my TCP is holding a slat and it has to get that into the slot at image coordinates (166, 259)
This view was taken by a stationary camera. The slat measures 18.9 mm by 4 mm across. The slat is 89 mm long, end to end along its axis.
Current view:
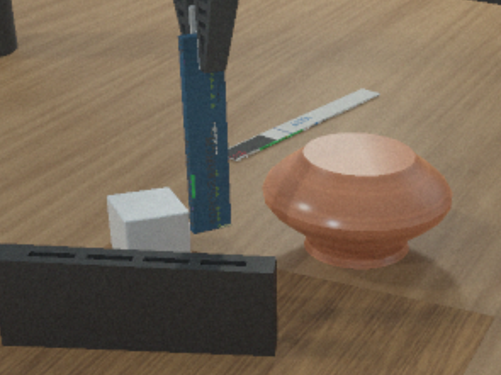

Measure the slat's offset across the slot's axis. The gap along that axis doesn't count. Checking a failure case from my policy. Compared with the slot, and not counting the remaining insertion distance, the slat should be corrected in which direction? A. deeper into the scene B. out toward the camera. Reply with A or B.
B
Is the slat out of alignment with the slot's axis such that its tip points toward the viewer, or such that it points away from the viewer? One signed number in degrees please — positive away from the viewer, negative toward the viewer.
1
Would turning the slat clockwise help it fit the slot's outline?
Yes.
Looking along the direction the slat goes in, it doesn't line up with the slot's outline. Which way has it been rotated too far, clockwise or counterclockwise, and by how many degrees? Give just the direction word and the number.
counterclockwise 35
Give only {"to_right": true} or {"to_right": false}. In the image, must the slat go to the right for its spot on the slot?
{"to_right": false}
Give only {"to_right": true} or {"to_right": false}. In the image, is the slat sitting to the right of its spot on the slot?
{"to_right": true}
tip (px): (211, 228)
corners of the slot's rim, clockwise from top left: (145, 256), (190, 258), (188, 263), (143, 261)
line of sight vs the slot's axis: 63 deg
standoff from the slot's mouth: 1 mm
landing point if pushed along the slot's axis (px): (211, 230)
